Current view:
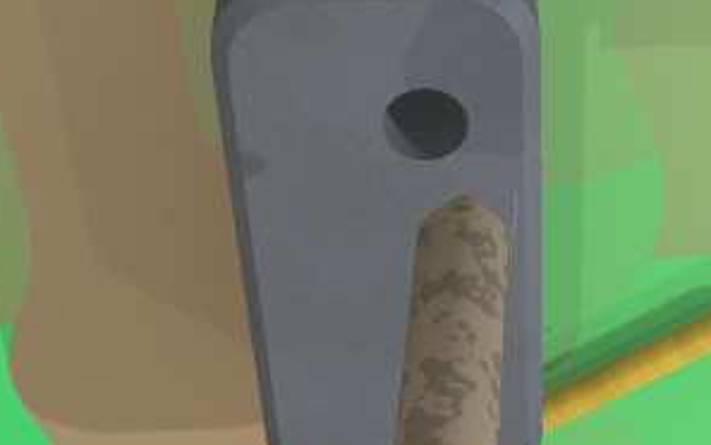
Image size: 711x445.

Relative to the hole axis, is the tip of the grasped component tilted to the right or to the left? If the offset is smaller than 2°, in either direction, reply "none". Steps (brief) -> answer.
Tip at [465, 206]
20 mm back along its center line: [454, 347]
If it were straight, that would be at [469, 347]
The difference has a component of 15.3 px to the left
At about 11.4 px/mm, that's 15.3 / 11.4 = 1.3 mm
Its back end leans asin(1.3 / 20) = 4° that way, so its tip points to the right
So: Right
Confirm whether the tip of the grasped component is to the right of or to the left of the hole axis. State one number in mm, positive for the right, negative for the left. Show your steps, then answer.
Tip at [465, 206], hole at [425, 125]
Gap along the axis ≈ 12.7 mm
Pushed straight in, it lands at [463, 128]
Its miss has a component of 38.1 px to the right
Scale that way ≈ 9.95 px/mm
Offset = 38.1 / 9.95 = 3.8 mm
So: 3.8
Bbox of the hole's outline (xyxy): [381, 88, 468, 160]
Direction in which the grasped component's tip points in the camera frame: [0.05, -0.68, 0.73]
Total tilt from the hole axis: 4°
